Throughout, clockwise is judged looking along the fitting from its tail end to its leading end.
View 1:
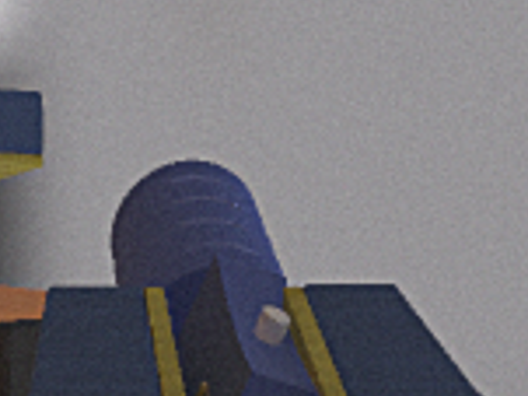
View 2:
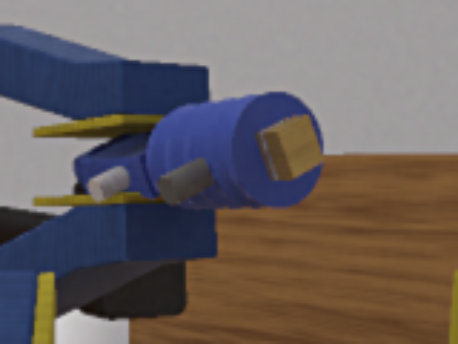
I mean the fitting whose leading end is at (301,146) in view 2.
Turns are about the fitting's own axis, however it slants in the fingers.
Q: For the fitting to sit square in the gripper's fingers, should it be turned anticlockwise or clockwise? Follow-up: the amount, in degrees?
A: 21 degrees anticlockwise
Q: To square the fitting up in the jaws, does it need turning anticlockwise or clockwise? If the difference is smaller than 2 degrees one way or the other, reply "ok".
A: Anticlockwise
